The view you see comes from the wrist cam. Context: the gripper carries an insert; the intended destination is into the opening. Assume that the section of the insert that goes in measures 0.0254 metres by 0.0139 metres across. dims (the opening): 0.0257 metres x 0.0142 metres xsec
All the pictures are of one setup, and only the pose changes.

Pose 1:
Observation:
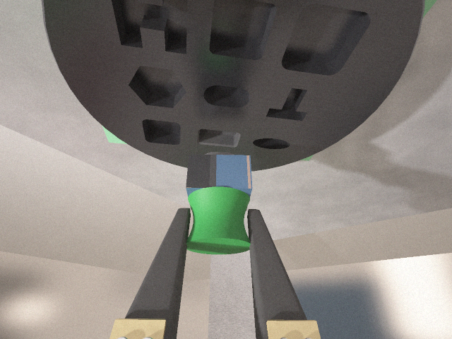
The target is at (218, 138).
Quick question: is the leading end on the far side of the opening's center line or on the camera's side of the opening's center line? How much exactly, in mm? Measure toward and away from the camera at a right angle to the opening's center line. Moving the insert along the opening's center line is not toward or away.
5.8 mm to the camera's side

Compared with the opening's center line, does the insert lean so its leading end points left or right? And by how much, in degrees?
0°

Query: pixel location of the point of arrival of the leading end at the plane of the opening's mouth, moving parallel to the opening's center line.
(220, 133)

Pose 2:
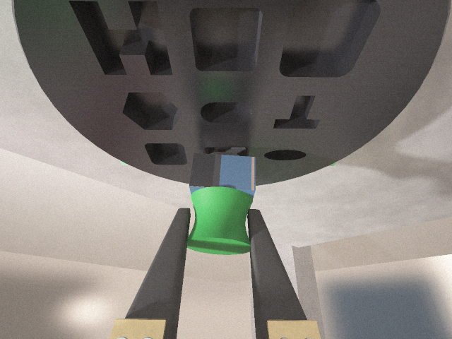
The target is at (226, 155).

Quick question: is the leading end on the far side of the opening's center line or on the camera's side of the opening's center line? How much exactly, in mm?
2.0 mm to the camera's side

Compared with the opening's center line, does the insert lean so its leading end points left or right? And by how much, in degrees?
3° right

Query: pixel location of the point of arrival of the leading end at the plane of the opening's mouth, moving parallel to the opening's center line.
(225, 153)

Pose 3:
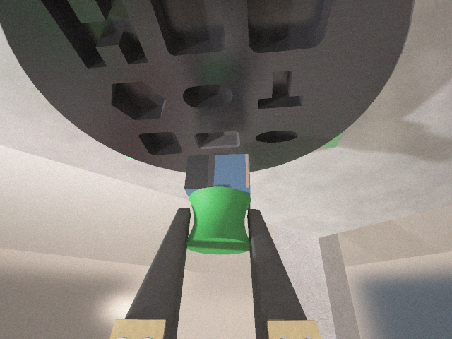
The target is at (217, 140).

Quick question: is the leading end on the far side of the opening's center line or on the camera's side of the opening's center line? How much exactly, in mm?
0.3 mm to the far side

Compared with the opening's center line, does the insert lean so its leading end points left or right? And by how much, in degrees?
1° right

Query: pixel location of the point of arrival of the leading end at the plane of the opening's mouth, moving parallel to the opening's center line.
(221, 140)

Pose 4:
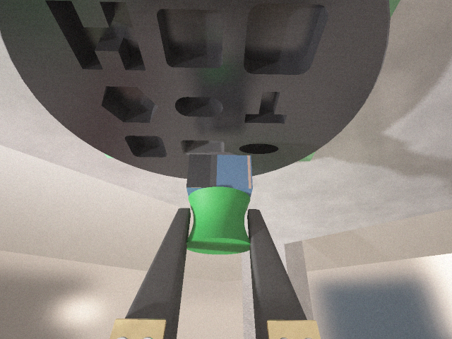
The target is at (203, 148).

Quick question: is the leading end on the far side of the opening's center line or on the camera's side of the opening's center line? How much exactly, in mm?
7.8 mm to the camera's side

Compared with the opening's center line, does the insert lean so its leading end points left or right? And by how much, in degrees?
0°

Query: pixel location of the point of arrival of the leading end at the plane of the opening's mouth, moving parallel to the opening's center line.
(220, 141)

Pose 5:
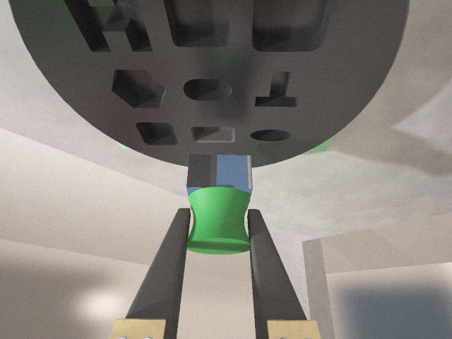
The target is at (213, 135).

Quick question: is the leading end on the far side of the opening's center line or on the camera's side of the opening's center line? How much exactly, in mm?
1.0 mm to the camera's side

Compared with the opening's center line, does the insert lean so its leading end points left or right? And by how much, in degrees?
2° left

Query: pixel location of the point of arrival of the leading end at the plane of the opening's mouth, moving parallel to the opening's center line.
(221, 134)

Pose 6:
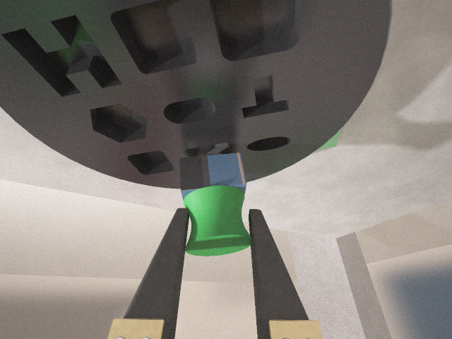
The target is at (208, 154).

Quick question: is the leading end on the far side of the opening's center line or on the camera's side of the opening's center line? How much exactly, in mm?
2.2 mm to the far side

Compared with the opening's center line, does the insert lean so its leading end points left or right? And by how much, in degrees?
4° left

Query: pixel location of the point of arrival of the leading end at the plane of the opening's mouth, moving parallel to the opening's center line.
(209, 156)

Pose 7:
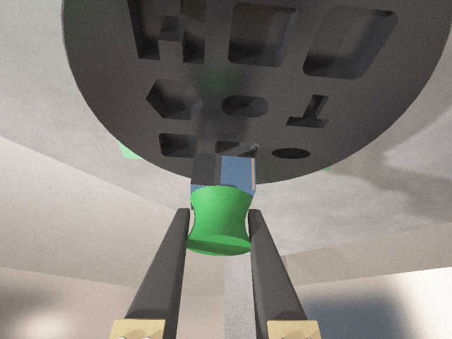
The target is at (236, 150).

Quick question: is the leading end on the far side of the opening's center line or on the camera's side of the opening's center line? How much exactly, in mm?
3.3 mm to the camera's side

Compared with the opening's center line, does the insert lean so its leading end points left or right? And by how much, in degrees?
2° right

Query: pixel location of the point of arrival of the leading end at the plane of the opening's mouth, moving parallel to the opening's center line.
(223, 146)
